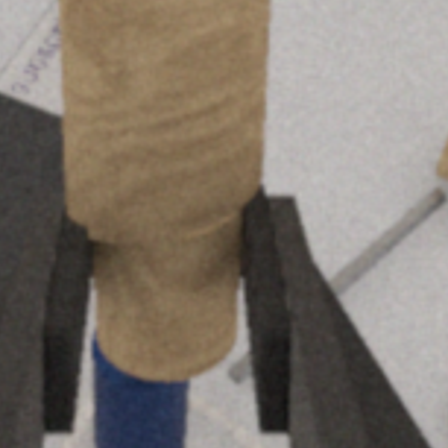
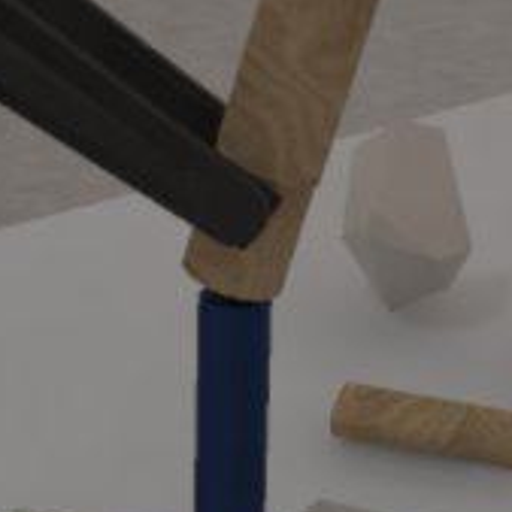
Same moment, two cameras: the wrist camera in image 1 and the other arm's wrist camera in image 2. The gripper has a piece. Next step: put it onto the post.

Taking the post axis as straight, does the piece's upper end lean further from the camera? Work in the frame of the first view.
Yes
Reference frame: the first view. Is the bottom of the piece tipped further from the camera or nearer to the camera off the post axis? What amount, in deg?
Nearer, 15°
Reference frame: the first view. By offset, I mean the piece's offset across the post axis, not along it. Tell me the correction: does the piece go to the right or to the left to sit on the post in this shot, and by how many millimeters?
To the left, 2.6 millimeters
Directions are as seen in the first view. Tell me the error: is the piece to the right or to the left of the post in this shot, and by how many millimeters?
To the right, 2.6 millimeters
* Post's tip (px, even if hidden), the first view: [141, 336]
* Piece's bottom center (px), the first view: [166, 329]
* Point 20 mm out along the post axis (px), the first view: [143, 227]
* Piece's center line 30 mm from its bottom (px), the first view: [167, 93]
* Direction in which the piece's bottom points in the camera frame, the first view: [-0.01, 0.87, 0.48]
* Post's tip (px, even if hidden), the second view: [235, 285]
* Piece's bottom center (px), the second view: [231, 278]
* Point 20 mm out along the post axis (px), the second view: [238, 152]
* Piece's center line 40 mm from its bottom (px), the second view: [313, 15]
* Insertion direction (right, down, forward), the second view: [0.00, 0.95, 0.30]
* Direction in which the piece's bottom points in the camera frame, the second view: [-0.26, 0.91, 0.33]
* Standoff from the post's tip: 2.0 mm
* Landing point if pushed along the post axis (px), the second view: [230, 291]
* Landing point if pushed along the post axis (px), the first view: [166, 339]
